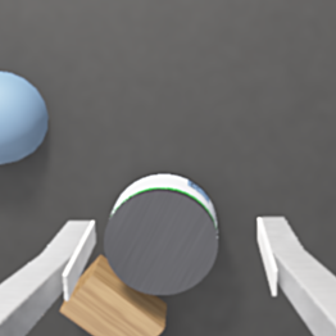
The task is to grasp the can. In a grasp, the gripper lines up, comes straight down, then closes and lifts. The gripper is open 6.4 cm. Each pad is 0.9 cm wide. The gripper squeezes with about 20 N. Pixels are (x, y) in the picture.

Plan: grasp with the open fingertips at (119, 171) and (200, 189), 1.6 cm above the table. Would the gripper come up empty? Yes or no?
Yes
